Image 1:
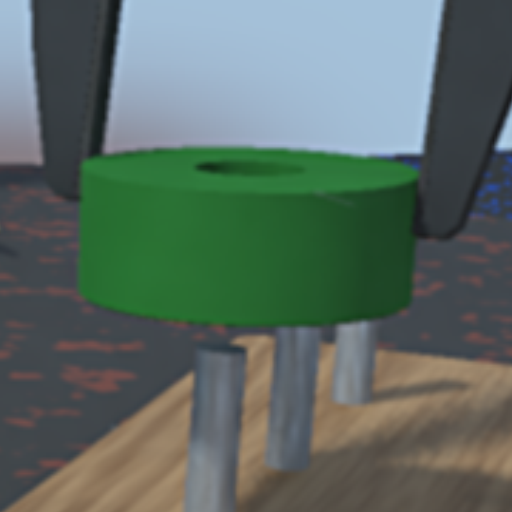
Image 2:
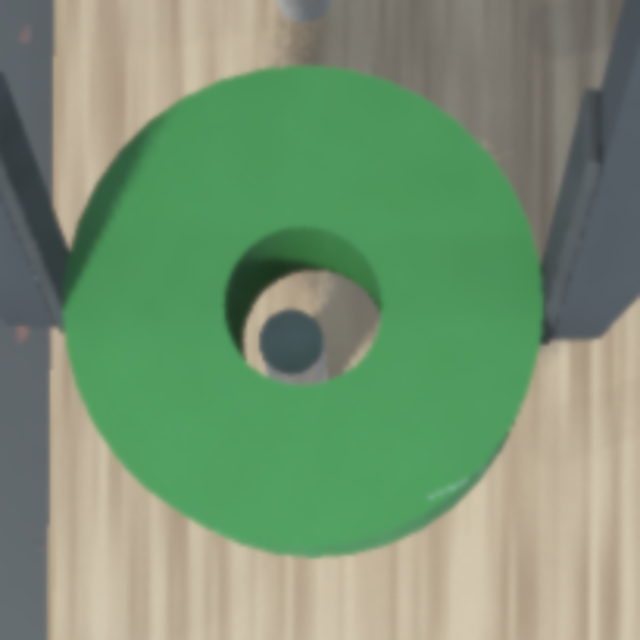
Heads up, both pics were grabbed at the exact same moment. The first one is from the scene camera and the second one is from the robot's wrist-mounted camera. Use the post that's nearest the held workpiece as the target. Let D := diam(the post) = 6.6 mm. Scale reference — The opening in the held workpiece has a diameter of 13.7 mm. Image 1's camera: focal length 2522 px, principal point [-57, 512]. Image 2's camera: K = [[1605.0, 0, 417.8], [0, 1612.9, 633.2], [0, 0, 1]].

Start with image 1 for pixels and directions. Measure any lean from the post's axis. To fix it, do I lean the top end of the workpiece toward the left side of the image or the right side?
Right side
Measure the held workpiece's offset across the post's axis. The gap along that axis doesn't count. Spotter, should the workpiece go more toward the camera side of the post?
No
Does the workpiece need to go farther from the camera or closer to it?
Farther from the camera, by 2.0 mm.
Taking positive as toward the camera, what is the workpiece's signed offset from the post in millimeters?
+2.0 mm
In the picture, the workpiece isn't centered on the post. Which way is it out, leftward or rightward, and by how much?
Rightward, 2.2 mm
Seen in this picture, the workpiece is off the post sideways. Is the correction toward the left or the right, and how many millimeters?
Toward the left, 2.2 mm
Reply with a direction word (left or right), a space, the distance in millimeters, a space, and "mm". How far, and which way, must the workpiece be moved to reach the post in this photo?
left 2.2 mm
